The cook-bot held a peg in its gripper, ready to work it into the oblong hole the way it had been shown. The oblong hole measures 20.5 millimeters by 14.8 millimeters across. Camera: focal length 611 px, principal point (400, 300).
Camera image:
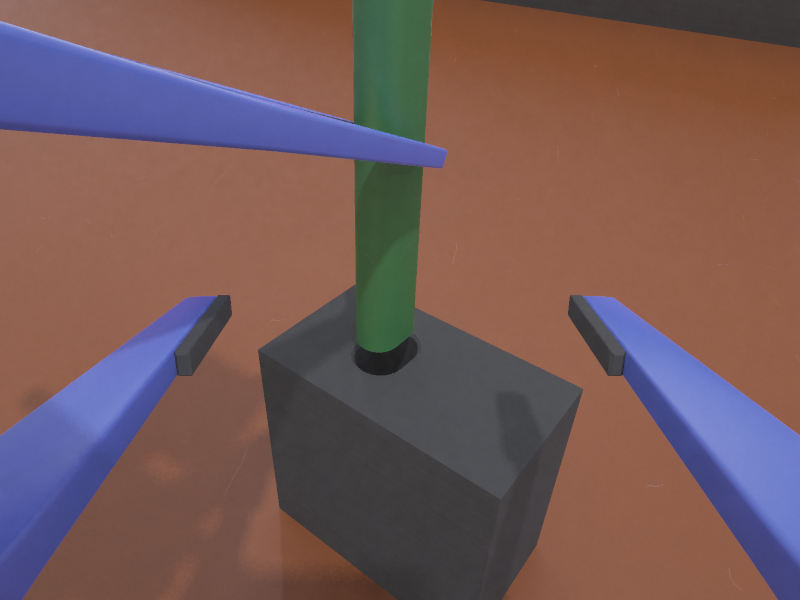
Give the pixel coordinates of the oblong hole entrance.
(386, 350)
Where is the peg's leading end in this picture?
(385, 332)
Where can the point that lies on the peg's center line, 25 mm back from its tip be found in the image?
(387, 256)
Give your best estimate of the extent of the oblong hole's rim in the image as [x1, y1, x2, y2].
[354, 329, 417, 373]
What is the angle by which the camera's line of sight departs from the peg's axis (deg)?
50.2
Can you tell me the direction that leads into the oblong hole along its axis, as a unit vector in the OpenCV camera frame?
[-0.04, 0.80, 0.60]
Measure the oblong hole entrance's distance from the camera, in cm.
17.6 cm
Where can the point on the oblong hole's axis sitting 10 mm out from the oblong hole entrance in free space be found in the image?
(387, 323)
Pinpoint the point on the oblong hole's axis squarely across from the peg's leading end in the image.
(387, 330)
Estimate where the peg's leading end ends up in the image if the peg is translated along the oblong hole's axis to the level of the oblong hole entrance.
(384, 352)
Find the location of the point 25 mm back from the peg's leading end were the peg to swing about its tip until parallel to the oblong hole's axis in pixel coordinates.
(387, 256)
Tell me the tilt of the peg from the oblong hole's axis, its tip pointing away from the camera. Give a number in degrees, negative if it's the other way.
0.2
